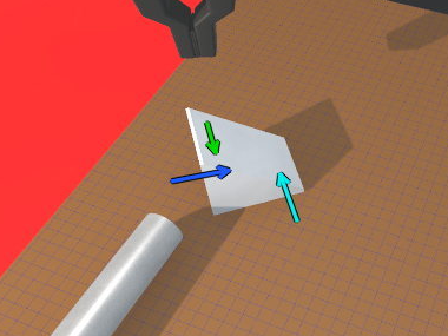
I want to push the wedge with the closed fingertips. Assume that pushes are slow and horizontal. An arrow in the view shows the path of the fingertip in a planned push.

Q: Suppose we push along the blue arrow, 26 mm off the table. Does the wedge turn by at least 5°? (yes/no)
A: yes
